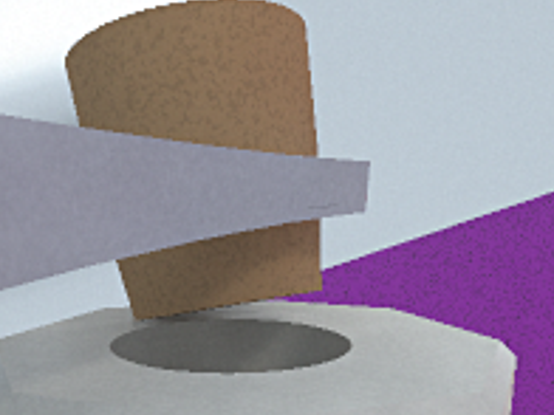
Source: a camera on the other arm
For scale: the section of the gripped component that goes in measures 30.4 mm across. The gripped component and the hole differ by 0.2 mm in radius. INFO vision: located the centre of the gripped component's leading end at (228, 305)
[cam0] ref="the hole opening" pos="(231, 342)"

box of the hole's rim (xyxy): [109, 319, 351, 373]
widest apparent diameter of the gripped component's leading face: 189 px
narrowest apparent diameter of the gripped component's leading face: 1 px
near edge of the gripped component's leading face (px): (225, 305)
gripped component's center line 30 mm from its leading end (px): (192, 84)
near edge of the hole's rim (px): (231, 373)
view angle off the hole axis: 77°
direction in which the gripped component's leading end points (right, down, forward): [0.16, 0.98, 0.10]
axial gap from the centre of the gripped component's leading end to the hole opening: 3.2 mm
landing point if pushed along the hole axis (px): (228, 328)
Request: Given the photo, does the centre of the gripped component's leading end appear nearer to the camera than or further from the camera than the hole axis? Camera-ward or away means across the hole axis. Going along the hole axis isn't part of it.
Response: further
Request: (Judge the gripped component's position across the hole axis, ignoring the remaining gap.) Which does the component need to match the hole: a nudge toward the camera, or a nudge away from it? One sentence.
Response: It needs a nudge toward the camera.
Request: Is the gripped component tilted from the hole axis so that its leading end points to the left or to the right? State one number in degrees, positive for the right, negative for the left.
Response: +9
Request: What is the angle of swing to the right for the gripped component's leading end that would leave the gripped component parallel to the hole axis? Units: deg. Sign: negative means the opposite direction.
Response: -9
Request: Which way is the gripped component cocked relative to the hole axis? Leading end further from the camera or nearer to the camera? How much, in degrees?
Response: nearer, 10°
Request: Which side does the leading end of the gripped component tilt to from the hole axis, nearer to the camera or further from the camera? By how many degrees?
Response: nearer, 10°
